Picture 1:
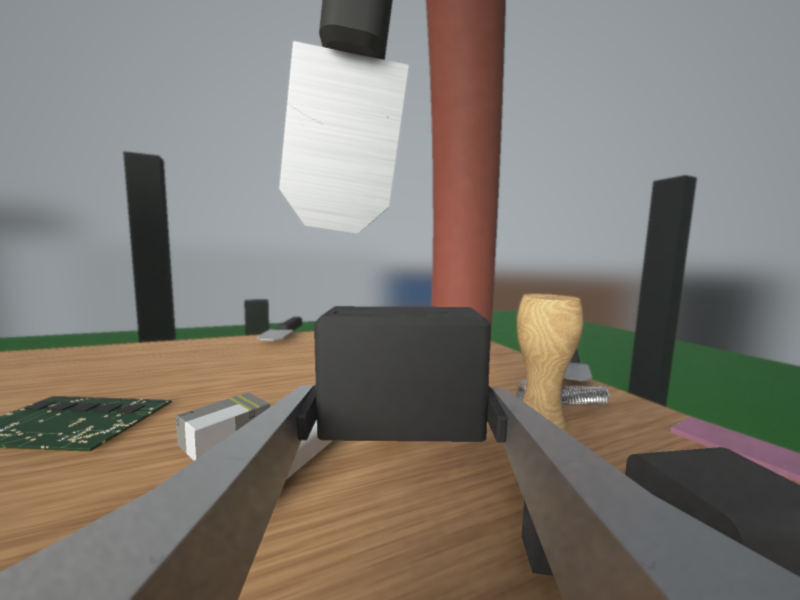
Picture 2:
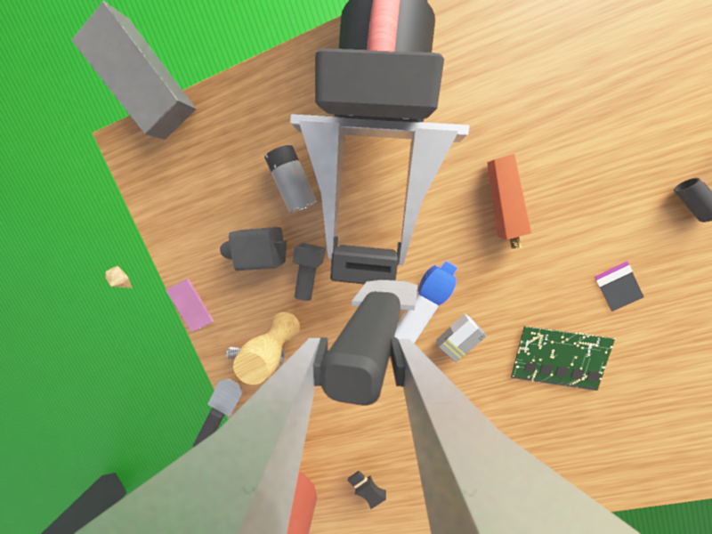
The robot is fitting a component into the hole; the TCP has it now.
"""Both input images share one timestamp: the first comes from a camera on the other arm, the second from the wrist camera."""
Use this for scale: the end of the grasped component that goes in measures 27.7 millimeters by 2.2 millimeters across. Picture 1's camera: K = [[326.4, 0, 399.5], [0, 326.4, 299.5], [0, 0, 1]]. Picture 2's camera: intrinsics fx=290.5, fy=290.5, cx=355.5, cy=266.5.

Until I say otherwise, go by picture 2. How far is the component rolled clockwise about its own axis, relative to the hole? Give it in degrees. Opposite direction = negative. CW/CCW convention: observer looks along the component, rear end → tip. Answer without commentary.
-5
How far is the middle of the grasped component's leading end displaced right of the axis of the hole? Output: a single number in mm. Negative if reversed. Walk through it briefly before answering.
Tip at (393, 281), hole at (368, 267)
Gap along the axis ≈ 21.4 mm
Pushed straight in, it lands at (392, 272)
Its miss has a component of 23.9 px right
Scale that way ≈ 1.55 px/mm
Offset = 23.9 / 1.55 = 15.4 mm
=> 15.4
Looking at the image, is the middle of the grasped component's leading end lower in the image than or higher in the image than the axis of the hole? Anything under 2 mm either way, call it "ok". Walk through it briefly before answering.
Tip at (393, 281), hole at (368, 267)
Gap along the axis ≈ 21.4 mm
Pushed straight in, it lands at (392, 272)
Its miss has a component of 4.7 px down in the image
Scale that way ≈ 1.5 px/mm
Offset = 4.7 / 1.5 = 3.1 mm
=> lower
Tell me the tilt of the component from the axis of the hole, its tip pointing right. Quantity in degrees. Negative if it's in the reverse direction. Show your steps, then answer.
Tip at (393, 281)
50 mm back along its center line: (379, 311)
If it were straight, that would be at (397, 315)
The difference has a component of 17.4 px left
At about 2.46 px/mm, that's 17.4 / 2.46 = 7.1 mm
Its rear end leans asin(7.1 / 50) = 8° that way, so its tip points right
=> 8
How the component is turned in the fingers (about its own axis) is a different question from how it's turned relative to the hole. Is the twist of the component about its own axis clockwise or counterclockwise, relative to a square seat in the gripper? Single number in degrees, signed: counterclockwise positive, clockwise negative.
0
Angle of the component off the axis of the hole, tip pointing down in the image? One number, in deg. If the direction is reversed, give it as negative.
1
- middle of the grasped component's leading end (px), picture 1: (331, 229)
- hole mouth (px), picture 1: (391, 312)
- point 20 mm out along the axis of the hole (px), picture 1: (391, 235)
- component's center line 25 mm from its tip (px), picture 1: (343, 129)
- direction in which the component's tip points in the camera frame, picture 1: [-0.15, 0.98, 0.14]
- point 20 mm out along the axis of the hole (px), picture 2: (366, 275)
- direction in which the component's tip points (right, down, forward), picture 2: [0.23, -0.20, 0.95]
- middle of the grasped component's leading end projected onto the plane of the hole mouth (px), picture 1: (333, 310)
